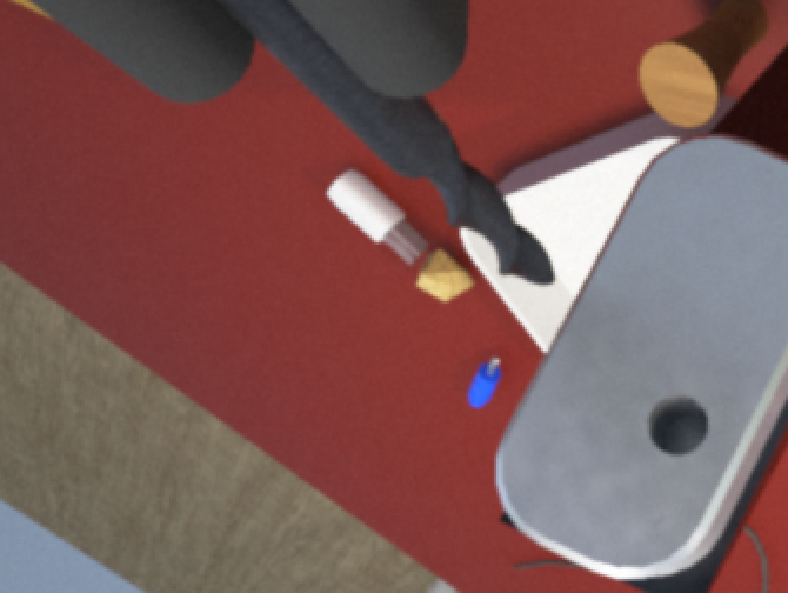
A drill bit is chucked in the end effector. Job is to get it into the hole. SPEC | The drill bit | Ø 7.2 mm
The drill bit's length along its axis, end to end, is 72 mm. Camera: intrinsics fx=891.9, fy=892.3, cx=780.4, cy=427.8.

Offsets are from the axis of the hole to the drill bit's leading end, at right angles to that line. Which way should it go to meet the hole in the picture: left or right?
Right
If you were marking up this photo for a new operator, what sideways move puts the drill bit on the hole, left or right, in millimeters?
Right, 21.3 mm
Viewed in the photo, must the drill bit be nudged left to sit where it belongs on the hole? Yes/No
No
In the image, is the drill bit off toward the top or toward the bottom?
Top
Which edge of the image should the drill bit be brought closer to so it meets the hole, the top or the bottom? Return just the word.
bottom
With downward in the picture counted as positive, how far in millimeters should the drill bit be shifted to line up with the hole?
+22.3 mm
